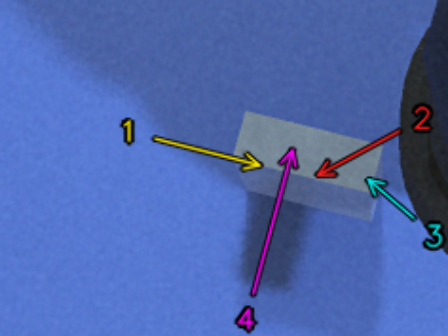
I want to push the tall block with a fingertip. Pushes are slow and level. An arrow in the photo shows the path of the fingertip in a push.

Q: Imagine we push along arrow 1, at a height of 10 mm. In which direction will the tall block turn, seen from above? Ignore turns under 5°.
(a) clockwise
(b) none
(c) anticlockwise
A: b
